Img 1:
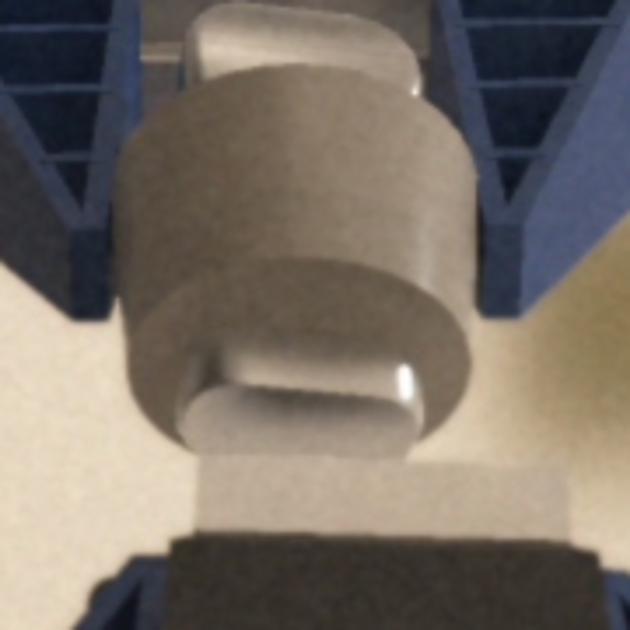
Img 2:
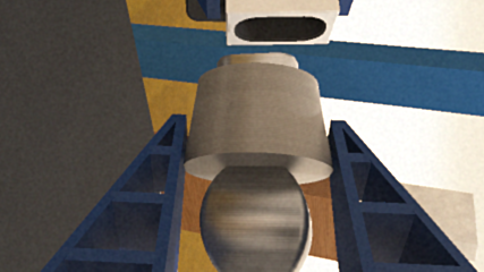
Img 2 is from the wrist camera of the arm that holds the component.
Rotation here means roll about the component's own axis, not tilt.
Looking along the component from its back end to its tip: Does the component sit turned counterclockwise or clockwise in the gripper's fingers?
counterclockwise

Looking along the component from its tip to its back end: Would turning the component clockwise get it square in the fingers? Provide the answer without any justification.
no

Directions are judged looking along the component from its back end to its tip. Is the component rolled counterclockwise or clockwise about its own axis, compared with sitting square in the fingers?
counterclockwise
